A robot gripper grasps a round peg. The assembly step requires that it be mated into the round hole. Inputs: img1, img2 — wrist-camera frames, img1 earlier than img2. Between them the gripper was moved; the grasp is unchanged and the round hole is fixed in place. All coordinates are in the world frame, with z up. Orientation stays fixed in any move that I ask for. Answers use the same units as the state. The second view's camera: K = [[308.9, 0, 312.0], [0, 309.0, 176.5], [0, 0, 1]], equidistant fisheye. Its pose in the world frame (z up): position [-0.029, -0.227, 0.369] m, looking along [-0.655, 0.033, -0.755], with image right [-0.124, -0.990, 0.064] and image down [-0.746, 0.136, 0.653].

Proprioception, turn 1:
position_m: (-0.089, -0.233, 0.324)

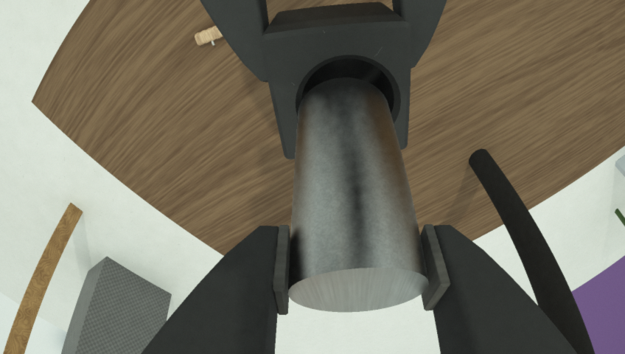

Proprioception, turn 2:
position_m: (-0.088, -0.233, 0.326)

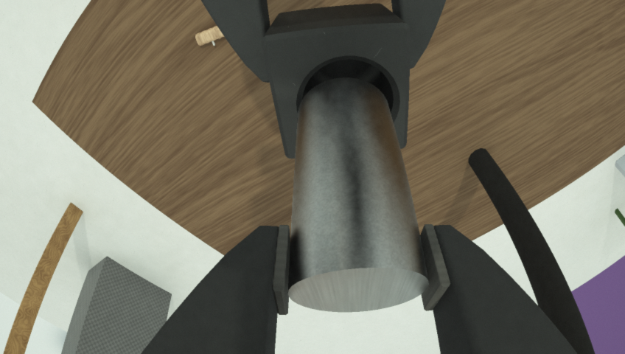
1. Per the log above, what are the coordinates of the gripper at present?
(-0.088, -0.233, 0.326)
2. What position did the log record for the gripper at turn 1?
(-0.089, -0.233, 0.324)
